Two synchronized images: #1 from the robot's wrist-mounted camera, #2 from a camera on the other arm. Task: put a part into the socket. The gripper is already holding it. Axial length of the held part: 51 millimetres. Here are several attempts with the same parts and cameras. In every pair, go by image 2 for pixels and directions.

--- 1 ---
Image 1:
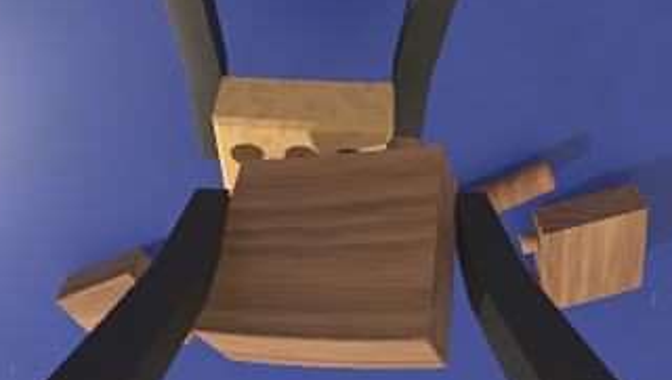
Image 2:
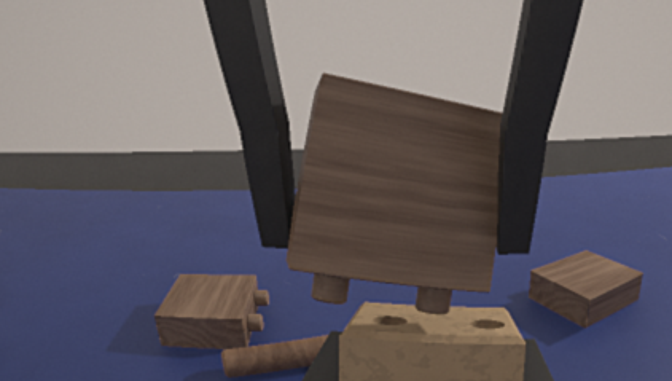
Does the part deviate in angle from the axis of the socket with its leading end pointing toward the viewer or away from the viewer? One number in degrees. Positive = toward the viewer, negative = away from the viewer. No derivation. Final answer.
5
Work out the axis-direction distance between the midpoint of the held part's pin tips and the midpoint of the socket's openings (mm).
6.5 mm

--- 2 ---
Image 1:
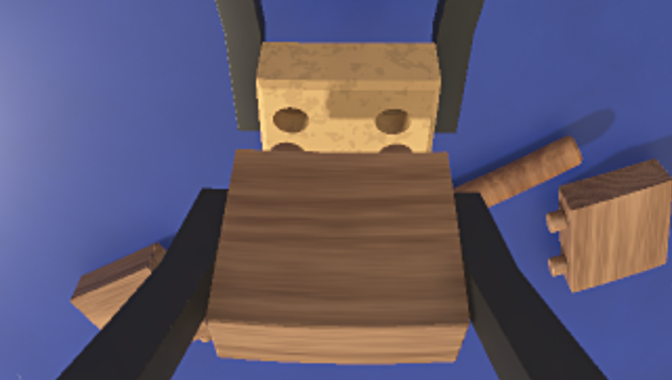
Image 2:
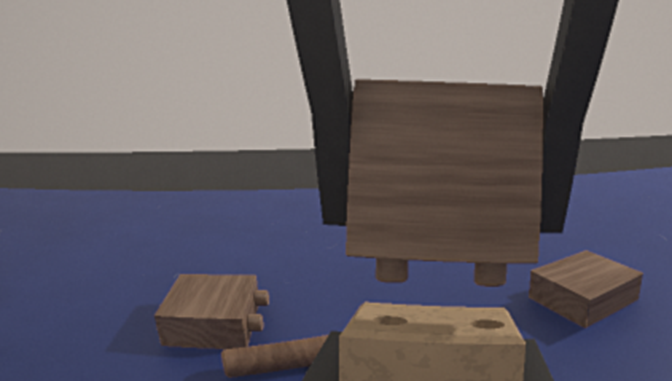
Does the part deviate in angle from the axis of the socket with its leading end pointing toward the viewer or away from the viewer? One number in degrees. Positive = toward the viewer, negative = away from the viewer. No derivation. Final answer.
0
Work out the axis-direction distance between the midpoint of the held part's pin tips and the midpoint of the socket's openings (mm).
11.0 mm

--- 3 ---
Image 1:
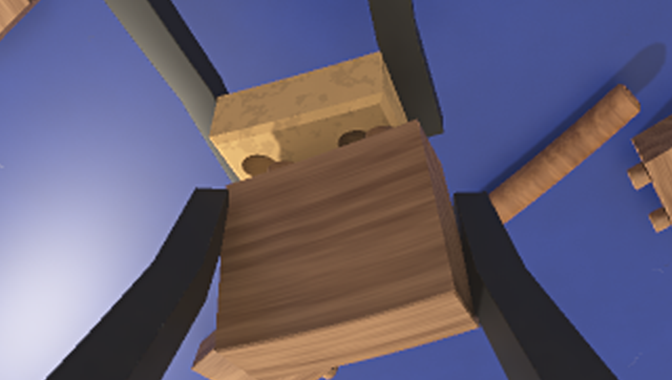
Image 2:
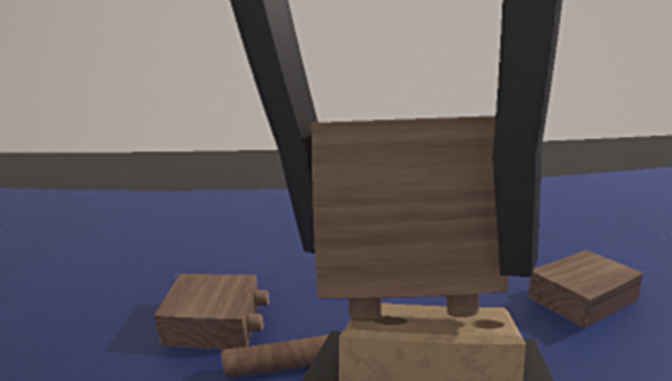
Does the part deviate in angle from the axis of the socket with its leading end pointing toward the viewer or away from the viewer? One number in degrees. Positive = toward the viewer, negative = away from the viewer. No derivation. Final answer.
1
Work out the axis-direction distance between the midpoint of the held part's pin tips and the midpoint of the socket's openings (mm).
1.5 mm

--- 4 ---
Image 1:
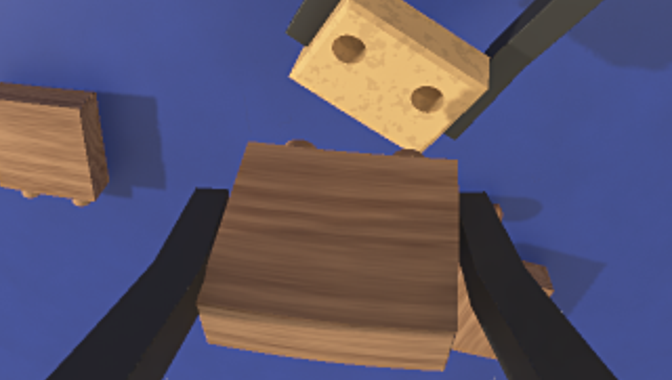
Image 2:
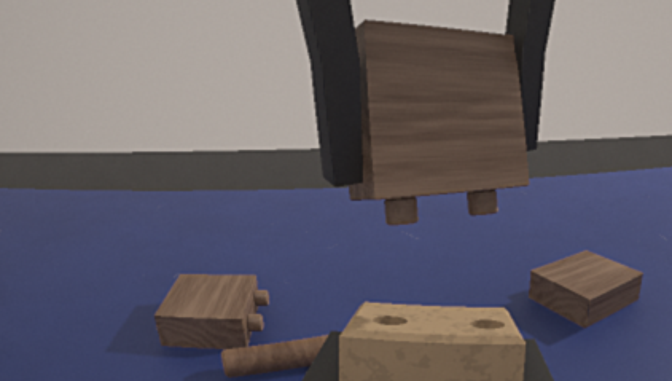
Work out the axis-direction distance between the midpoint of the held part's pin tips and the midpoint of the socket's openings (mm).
27.6 mm
